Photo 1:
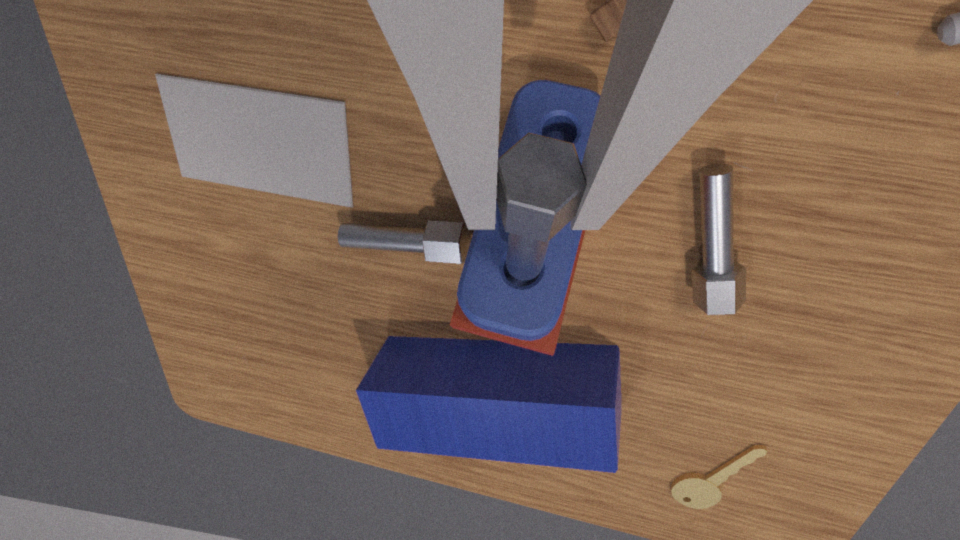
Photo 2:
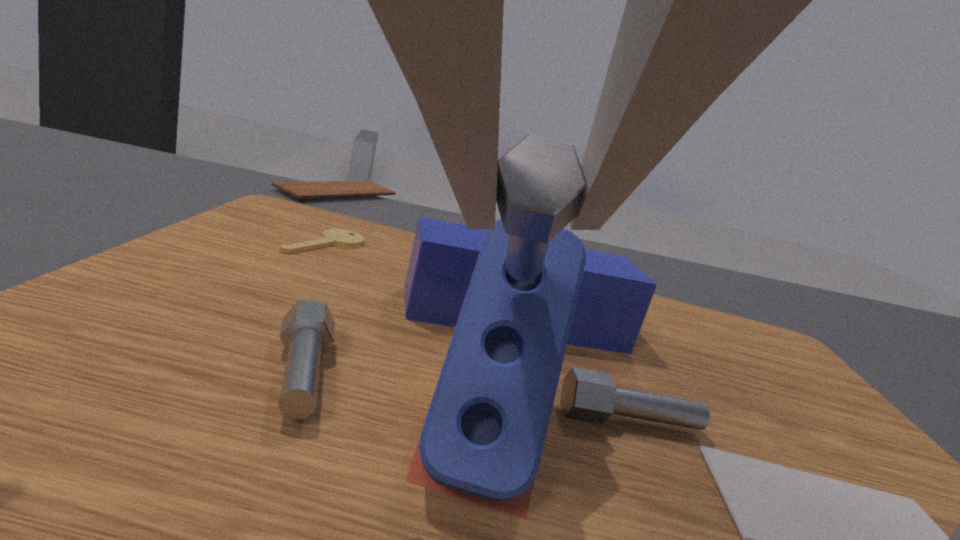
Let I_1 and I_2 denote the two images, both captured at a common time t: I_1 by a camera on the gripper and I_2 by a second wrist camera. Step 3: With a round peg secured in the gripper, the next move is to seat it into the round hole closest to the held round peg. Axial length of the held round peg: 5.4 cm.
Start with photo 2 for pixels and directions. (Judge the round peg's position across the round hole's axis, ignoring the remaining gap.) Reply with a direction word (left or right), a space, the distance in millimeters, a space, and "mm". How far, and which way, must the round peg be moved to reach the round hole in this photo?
right 1 mm
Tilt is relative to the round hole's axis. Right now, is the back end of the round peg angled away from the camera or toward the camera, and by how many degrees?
Toward the camera, 7.2 degrees
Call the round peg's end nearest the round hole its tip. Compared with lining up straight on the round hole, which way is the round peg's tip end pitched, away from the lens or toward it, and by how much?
Away from the lens, 7.2°
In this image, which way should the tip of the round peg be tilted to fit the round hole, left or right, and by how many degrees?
Left, 1.7 degrees
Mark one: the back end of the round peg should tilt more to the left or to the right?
right
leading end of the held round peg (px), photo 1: (524, 263)
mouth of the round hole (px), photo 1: (521, 267)
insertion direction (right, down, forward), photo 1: [0.06, 0.21, 0.98]
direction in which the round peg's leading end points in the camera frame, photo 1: [0.00, 0.32, 0.95]
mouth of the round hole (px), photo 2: (524, 272)
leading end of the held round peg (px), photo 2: (524, 264)
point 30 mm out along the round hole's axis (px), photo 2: (539, 221)
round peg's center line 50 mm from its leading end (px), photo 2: (539, 182)
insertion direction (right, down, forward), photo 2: [-0.06, 0.42, 0.90]
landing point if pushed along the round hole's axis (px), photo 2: (521, 272)
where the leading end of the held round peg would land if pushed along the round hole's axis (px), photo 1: (524, 267)
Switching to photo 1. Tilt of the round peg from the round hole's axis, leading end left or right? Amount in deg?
left, 3.6 deg
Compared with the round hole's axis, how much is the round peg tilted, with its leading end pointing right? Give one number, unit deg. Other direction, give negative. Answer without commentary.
-3.6
